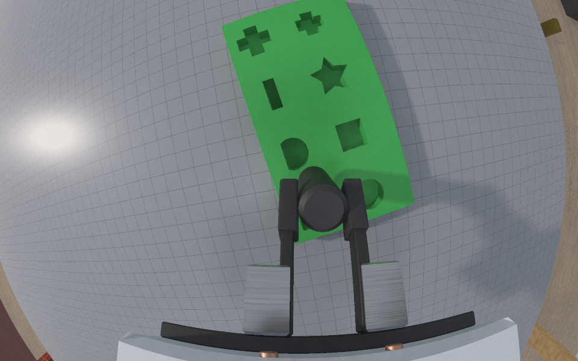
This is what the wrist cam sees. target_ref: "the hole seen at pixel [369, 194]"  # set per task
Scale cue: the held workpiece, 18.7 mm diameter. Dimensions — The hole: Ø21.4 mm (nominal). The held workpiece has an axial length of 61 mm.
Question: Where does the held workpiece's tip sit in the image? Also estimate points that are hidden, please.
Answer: (313, 181)
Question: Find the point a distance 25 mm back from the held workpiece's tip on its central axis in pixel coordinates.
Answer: (316, 189)
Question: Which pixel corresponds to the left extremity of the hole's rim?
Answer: (354, 194)
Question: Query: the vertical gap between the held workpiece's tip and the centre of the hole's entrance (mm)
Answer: 11.5
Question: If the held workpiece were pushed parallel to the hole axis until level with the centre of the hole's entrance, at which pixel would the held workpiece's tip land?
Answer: (312, 178)
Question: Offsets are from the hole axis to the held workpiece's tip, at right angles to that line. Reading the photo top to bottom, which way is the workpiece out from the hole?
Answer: Toward the top
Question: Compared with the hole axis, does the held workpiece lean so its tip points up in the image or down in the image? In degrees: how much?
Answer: 2 degrees up
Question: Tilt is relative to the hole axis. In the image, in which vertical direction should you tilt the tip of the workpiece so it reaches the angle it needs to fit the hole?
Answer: Down
